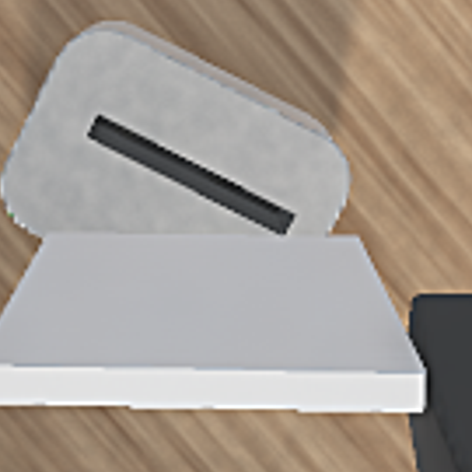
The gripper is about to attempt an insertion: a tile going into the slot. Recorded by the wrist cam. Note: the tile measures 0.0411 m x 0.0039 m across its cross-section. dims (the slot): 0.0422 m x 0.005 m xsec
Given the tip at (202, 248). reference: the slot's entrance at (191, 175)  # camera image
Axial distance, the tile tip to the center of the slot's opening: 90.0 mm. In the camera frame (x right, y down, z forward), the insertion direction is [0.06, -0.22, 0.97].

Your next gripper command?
Turn the tile 27° clockwise, as seen from its rear end. Move the tile 1.4 mm to the left and 2.8 mm toward the bottom of the picture. Then guide it straight in.

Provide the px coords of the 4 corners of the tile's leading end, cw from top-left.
(48, 232), (358, 236), (357, 265), (48, 260)

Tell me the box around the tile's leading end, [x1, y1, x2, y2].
[48, 232, 358, 265]

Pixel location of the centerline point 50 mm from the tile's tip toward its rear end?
(199, 340)

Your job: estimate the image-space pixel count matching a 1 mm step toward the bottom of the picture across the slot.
5.3

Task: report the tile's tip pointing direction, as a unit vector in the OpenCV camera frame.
[0.07, -0.23, 0.97]

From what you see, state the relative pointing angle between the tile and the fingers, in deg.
25°

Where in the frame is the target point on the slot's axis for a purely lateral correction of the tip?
(191, 269)

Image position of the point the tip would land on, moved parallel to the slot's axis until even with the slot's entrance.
(199, 161)
